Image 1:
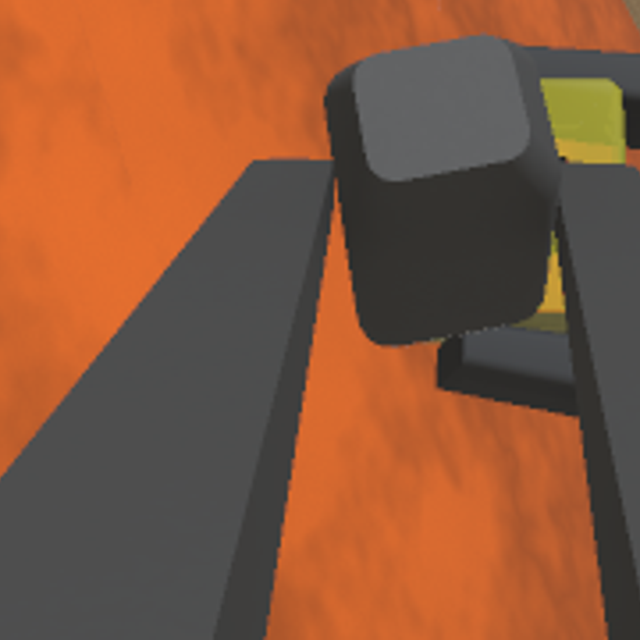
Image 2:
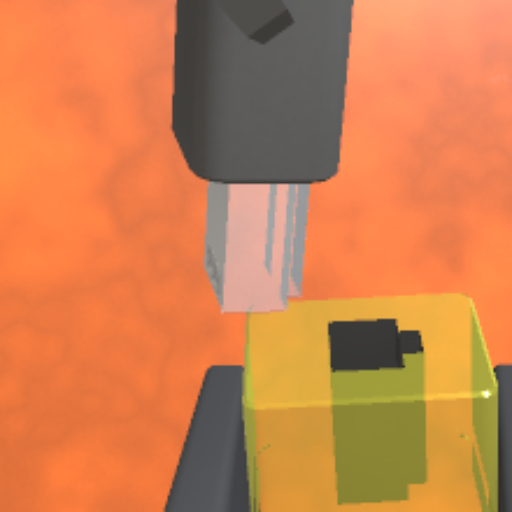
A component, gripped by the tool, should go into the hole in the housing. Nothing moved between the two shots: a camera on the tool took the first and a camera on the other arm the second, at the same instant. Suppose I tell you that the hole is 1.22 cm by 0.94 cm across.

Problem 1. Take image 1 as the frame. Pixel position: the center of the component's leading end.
(443, 304)
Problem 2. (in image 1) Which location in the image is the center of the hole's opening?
(511, 190)
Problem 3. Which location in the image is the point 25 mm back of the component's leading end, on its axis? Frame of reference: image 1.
(442, 221)
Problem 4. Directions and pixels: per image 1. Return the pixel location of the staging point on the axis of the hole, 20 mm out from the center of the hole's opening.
(510, 144)
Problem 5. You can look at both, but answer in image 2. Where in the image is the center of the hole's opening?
(364, 344)
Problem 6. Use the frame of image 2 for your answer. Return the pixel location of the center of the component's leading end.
(244, 289)
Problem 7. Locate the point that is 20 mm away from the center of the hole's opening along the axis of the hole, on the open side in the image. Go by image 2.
(357, 155)
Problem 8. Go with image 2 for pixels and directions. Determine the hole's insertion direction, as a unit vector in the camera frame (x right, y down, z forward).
[0.03, 0.91, 0.42]
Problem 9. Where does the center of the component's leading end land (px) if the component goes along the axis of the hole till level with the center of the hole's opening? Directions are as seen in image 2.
(246, 322)
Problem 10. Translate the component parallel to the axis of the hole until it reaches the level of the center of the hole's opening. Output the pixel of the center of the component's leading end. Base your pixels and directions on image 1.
(444, 310)
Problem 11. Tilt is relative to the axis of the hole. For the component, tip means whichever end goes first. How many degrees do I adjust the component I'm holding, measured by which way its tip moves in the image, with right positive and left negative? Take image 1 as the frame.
2°
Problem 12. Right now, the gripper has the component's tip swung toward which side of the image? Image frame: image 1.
Left
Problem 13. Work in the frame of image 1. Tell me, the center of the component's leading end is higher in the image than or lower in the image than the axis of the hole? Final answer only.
Lower
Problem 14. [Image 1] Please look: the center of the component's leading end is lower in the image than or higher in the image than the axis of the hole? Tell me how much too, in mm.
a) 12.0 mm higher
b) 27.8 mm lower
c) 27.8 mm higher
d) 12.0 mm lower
d
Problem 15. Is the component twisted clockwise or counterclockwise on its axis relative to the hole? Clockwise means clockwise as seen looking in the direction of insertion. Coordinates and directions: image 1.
Counterclockwise
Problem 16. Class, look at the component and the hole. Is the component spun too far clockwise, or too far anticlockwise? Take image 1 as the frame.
anticlockwise
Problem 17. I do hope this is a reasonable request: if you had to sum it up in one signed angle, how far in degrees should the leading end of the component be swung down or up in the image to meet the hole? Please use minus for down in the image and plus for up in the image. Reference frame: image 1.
+7°
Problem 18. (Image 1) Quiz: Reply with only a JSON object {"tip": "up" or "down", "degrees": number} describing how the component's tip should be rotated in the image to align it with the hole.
{"tip": "up", "degrees": 7}
